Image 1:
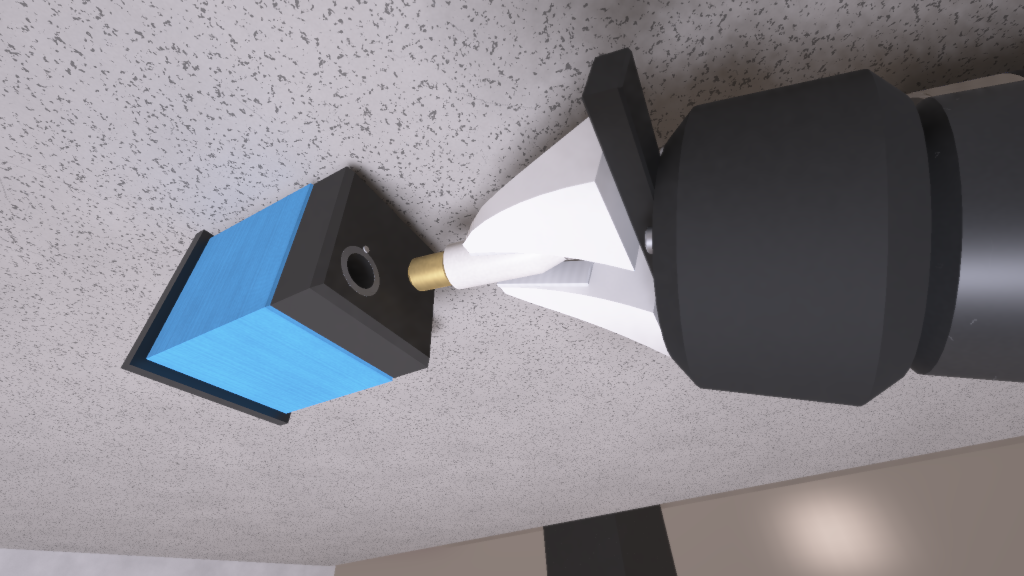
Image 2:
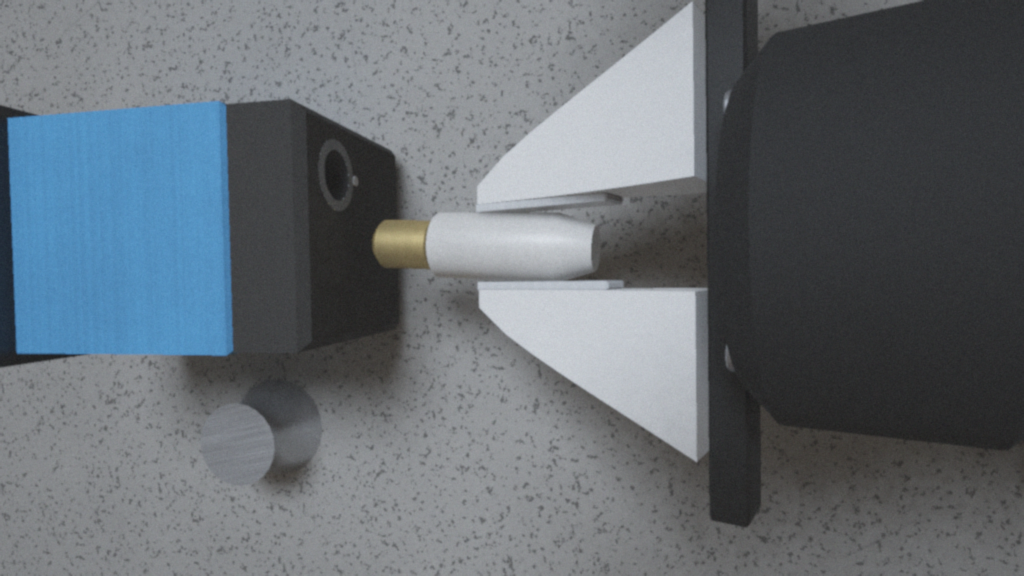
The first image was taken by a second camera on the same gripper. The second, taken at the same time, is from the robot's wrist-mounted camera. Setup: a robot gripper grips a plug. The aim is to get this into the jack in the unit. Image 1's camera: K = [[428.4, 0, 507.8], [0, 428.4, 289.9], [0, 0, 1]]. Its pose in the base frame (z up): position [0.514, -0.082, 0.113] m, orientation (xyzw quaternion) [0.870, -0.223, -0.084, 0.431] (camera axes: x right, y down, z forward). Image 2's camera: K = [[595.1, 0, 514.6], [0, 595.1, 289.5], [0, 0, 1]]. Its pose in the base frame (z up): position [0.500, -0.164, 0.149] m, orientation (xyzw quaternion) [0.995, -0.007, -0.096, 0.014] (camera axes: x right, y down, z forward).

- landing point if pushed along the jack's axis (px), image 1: (396, 283)
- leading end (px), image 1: (415, 275)
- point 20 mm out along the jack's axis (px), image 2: (430, 170)
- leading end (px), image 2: (381, 243)
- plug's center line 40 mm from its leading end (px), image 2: (565, 247)

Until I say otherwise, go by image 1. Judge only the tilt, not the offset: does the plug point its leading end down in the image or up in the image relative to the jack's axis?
up
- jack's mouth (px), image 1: (361, 270)
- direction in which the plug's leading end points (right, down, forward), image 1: [-0.91, 0.17, 0.39]

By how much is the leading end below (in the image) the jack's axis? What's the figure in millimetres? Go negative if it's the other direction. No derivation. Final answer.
+7.0

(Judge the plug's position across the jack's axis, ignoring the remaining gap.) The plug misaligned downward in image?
Yes
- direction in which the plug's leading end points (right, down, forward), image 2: [-0.94, -0.04, 0.33]
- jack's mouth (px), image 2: (336, 175)
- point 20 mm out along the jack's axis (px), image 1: (421, 244)

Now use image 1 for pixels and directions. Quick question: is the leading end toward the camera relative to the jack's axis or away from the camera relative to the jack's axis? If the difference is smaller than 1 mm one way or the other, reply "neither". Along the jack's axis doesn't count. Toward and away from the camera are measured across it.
away

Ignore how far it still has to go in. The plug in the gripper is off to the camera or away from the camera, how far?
Away from the camera, 13.1 mm.

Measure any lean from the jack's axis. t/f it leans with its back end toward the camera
true

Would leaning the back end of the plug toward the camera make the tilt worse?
Yes
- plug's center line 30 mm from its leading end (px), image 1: (507, 255)
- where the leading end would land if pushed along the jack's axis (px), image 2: (350, 244)

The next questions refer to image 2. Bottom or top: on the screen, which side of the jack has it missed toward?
bottom

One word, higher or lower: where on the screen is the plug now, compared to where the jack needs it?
lower

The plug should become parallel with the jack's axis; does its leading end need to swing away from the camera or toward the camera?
toward
